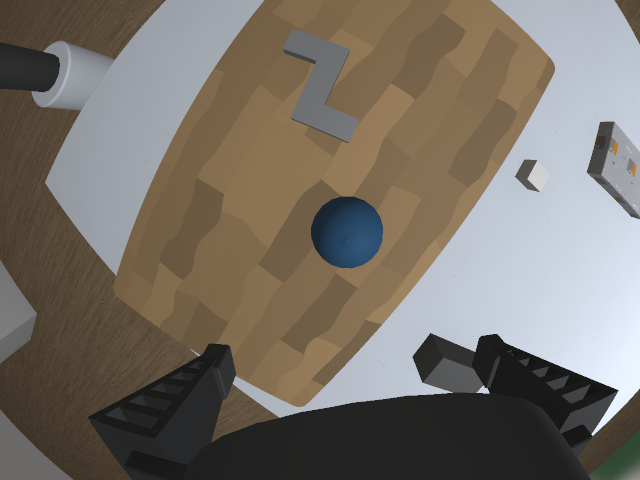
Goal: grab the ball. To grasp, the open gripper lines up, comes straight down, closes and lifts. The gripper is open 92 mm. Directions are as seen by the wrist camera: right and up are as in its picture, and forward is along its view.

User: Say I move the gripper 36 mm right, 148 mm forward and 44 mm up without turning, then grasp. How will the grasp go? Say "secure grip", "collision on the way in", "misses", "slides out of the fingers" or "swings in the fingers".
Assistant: collision on the way in
